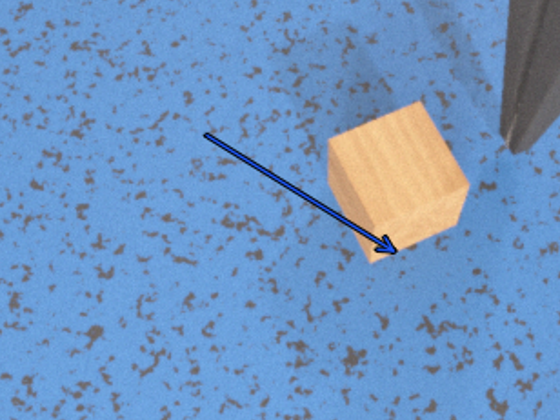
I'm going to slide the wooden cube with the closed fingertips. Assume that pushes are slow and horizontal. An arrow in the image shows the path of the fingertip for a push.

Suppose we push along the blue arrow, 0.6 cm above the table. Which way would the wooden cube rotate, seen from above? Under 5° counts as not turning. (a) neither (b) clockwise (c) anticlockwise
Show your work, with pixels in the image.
The push goes from [206, 135] to [393, 250].
In the image, it goes mostly right.
The center of mass is at [394, 183]. Projected to the push's height, it's at [392, 195].
The push's line passes below the center of mass.
Pushing right, below the center of mass, turns it counterclockwise.
Answer: c
